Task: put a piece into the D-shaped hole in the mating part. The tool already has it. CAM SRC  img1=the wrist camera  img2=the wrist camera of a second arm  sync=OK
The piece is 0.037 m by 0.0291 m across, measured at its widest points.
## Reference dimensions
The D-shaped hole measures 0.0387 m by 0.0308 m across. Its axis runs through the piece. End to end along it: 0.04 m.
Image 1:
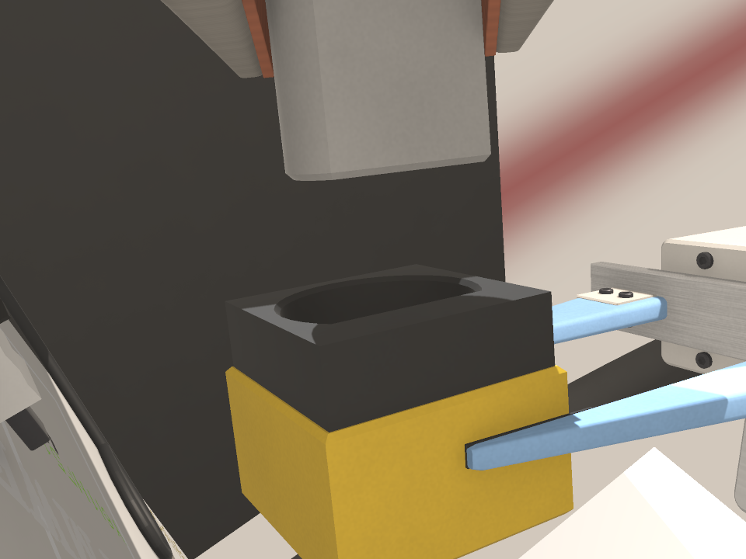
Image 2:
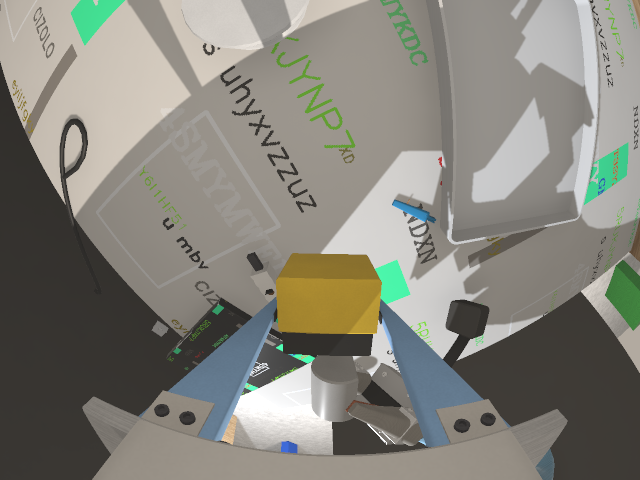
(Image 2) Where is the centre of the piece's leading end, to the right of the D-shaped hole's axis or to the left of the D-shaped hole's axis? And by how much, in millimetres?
Right, 8.2 mm
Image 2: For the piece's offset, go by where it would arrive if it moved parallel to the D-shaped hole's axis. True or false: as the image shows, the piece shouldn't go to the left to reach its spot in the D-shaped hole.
False
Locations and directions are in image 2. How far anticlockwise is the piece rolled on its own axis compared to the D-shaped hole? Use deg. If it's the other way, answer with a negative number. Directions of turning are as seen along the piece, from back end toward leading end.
-5
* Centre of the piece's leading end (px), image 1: (388, 169)
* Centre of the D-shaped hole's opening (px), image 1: (377, 296)
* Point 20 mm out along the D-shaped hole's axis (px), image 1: (368, 195)
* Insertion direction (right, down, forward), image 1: [0.09, 0.98, 0.19]
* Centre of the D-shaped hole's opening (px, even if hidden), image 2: (327, 333)
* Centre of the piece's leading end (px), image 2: (339, 364)
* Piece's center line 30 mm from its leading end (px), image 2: (337, 395)
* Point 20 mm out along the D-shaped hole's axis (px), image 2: (326, 358)
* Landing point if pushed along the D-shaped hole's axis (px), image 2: (341, 333)
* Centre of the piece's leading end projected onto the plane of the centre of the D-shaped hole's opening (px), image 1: (400, 302)
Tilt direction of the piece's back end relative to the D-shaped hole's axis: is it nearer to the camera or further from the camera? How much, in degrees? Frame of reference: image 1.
0 deg
